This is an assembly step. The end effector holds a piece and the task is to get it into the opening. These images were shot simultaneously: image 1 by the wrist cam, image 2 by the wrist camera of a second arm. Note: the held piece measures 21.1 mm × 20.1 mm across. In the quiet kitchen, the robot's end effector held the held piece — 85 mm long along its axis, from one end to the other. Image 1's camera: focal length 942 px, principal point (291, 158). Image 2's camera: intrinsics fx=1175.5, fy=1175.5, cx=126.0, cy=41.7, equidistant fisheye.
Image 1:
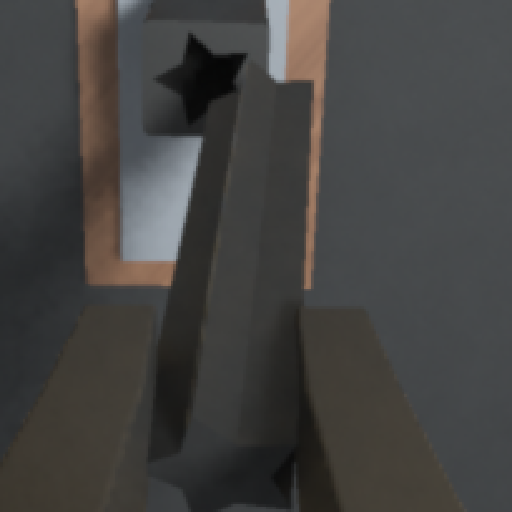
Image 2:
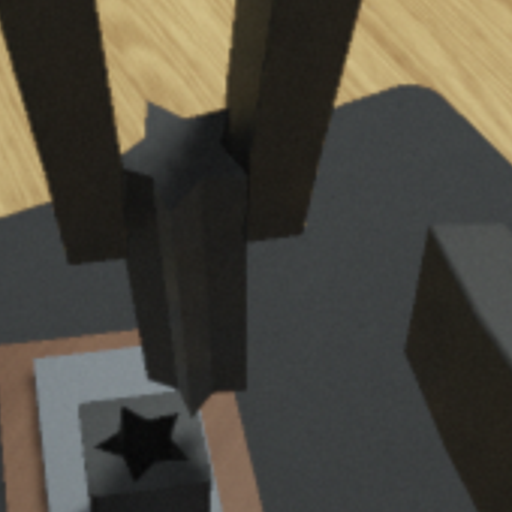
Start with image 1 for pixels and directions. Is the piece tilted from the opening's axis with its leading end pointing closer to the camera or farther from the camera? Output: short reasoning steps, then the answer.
If it were straight, the piece would be seen about 19° from end-on
It's seen about 32° from end-on
Its rear end leans 32 - 19 = 13° farther from the camera, so its leading end points closer to the camera
Answer: Closer
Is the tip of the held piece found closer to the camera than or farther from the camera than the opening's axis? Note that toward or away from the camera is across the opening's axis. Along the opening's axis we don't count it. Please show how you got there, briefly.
Image 1: leading end at (266, 106), opening at (205, 80)
Image 2: leading end at (198, 371), opening at (143, 441)
Let g be the gap along the axis, d the offset away from image 1's camera, and s the offset to the right in image 1
s ≈ 12.6 mm
In image 1 it looks 3.6 mm out along the axis: 0.29 g + 0.95 d - 0.1 s = 3.6
In image 2 it looks 14.5 mm out along the axis: 0.56 g - 0.82 d + 0.1 s = 14.5
Solving: g = 21.5 mm, d = -1.5 mm
Answer: Closer
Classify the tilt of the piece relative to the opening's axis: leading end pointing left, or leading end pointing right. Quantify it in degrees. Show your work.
Leading end at (266, 106)
50 mm back along its center line: (244, 280)
If it were straight, that would be at (276, 214)
The difference has a component of 29.4 px left
At about 6.69 px/mm, that's 29.4 / 6.69 = 4.4 mm
Its rear end leans asin(4.4 / 50) = 5° that way, so its leading end points right
Answer: 5° right
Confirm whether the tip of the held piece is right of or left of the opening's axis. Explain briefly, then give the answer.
Leading end at (266, 106), opening at (205, 80)
Gap along the axis ≈ 21.3 mm
Pushed straight in, it lands at (263, 74)
Its miss has a component of 58.3 px right
Scale that way ≈ 4.62 px/mm
Offset = 58.3 / 4.62 = 12.6 mm
Answer: Right
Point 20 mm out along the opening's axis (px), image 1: (202, 110)
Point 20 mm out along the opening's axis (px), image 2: (141, 388)
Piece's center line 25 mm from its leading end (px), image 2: (194, 320)
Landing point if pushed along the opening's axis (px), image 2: (197, 427)
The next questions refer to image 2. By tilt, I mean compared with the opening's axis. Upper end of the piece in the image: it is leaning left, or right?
left
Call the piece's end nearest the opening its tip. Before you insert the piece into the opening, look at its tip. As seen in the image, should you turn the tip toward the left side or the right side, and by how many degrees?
The left side, 3 degrees
